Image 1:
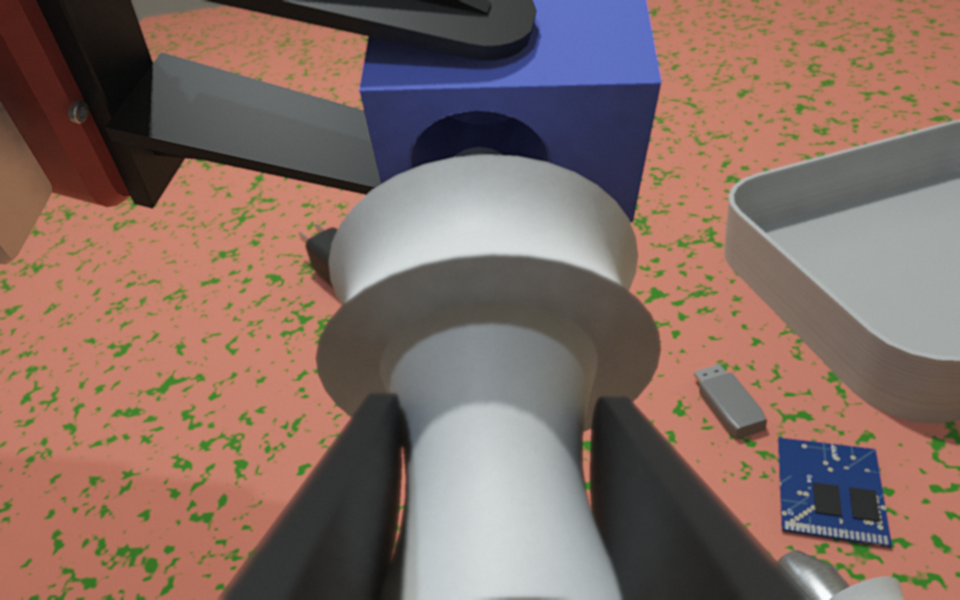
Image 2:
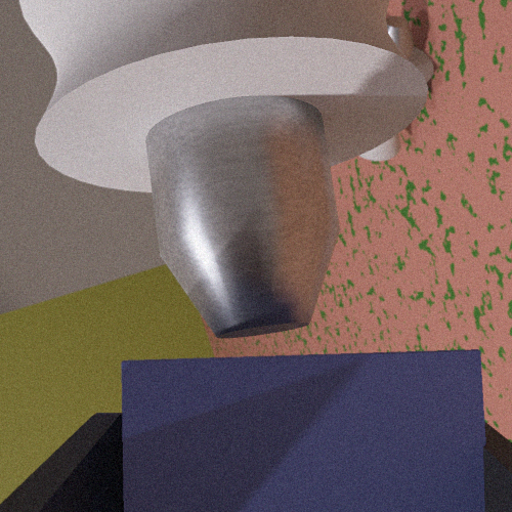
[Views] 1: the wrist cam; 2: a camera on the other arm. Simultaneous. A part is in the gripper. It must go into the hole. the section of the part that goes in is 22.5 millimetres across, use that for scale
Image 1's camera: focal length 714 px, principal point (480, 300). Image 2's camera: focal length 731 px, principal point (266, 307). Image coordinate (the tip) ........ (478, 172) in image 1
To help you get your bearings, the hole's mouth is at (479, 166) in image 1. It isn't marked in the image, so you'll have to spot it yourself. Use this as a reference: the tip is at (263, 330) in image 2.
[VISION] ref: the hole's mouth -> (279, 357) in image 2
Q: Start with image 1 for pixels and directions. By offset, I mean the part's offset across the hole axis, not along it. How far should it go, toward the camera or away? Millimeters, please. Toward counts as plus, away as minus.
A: -2.0 mm
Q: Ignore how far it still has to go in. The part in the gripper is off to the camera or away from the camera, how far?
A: To the camera, 2.0 mm.
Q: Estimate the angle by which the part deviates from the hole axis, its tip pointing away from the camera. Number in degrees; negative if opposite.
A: +6
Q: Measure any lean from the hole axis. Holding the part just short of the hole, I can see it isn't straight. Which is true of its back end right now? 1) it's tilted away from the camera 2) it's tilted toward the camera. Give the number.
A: 2
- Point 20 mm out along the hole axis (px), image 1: (477, 251)
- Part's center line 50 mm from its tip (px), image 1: (491, 410)
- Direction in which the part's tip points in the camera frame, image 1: [-0.03, -0.77, 0.64]
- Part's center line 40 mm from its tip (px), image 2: (218, 25)
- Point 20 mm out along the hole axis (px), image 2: (274, 197)
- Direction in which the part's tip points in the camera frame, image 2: [0.14, 0.98, -0.12]
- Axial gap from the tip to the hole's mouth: 3.4 mm
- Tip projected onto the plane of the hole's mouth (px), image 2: (264, 358)
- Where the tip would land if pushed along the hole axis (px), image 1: (479, 159)
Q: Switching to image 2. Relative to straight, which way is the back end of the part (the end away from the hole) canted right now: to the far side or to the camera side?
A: Far side
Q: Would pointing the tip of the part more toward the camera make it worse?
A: Yes
